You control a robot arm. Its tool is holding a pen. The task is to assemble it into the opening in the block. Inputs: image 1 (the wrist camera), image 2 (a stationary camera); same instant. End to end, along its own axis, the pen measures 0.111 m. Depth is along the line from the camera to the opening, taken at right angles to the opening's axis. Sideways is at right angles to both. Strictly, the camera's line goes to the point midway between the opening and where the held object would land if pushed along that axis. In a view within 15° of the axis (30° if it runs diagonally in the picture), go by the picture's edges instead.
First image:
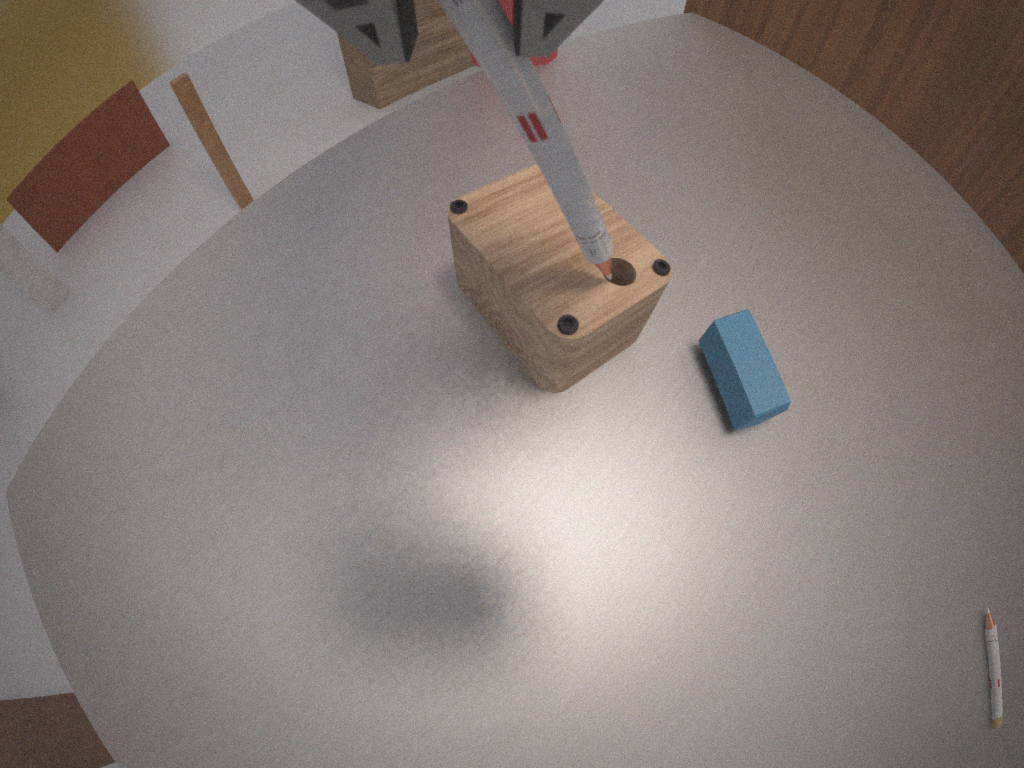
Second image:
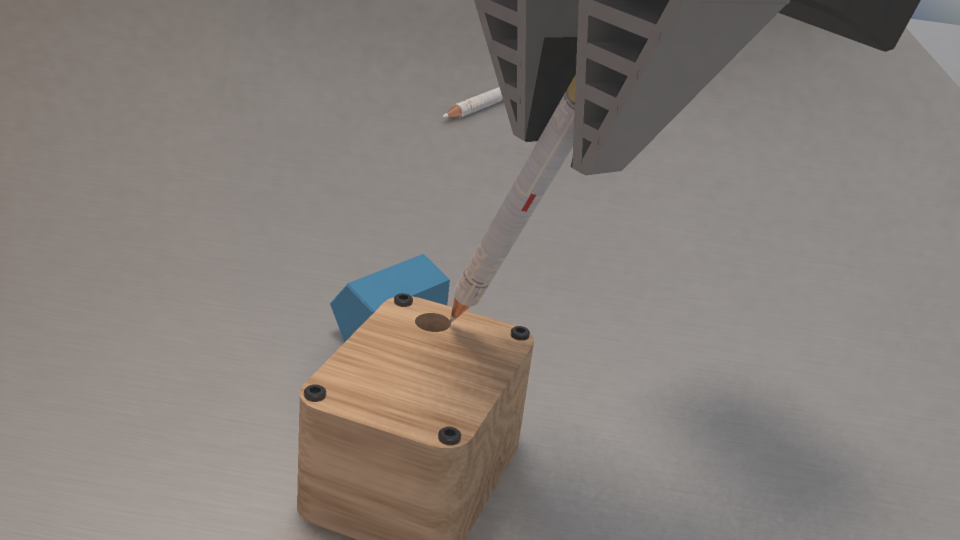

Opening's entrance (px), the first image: (619, 271)
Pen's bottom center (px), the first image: (610, 278)
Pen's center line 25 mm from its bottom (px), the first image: (589, 229)
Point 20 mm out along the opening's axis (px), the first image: (634, 230)
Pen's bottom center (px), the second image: (451, 321)
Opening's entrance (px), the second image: (433, 322)
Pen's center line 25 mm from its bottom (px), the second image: (478, 274)
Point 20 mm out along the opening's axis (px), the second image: (438, 268)
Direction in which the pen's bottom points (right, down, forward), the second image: [-0.35, 0.60, 0.71]
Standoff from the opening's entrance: 2 mm
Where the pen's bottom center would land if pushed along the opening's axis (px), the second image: (450, 325)
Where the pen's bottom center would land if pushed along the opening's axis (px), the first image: (609, 281)
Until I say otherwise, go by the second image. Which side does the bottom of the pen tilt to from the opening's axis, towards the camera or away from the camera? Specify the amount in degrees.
21° away
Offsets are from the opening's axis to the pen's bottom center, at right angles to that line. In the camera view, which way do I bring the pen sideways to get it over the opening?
To the left
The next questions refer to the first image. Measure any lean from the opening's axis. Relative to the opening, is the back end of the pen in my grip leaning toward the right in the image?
No
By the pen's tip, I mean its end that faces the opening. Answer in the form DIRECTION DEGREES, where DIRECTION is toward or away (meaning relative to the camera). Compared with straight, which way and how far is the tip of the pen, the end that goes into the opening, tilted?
away 12
